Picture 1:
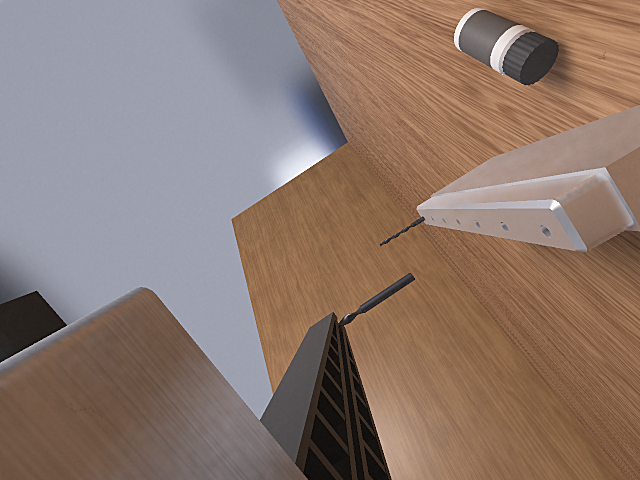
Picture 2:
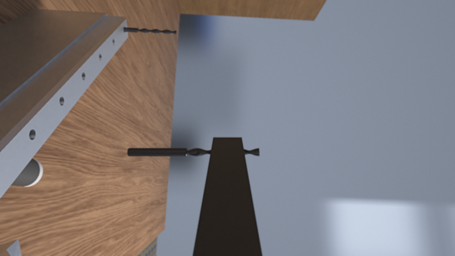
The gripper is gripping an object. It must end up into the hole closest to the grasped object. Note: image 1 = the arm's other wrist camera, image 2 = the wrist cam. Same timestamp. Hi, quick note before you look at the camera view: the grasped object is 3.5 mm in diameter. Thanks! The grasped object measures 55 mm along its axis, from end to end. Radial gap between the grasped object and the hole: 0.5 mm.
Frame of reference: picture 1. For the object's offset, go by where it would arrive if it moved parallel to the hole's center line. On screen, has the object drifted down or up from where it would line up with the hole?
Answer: Up

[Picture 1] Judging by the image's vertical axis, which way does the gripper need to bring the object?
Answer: Down

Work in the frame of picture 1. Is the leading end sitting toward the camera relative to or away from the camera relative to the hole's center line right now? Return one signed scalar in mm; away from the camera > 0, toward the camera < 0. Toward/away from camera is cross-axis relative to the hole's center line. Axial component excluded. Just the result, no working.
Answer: -5.6

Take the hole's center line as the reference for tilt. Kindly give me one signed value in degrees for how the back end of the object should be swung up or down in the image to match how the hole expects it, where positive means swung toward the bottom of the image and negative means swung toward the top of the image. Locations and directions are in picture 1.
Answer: -2.8°

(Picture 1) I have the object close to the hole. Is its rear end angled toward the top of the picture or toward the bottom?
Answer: Bottom
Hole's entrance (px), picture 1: x=504, y=226
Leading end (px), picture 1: x=412, y=275
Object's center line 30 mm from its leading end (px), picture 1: x=350, y=317
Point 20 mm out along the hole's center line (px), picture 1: x=460, y=253
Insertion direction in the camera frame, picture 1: [0.84, -0.53, -0.11]
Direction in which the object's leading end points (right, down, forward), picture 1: [0.81, -0.57, -0.11]
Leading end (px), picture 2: x=128, y=152
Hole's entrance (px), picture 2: x=32, y=134
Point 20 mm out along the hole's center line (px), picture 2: x=80, y=136
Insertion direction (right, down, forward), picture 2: [-1.00, -0.04, -0.03]
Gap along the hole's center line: 41.2 mm
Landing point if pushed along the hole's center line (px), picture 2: x=28, y=147
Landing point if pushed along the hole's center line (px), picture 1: x=506, y=220

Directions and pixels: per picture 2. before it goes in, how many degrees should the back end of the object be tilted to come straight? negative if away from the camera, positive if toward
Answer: -1.7°

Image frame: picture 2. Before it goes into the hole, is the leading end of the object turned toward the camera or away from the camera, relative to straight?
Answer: away

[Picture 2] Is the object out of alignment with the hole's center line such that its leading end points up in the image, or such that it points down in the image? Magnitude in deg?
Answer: Down, 2.4°

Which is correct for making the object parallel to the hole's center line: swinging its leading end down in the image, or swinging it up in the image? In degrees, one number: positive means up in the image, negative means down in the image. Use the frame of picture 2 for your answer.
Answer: +2.4
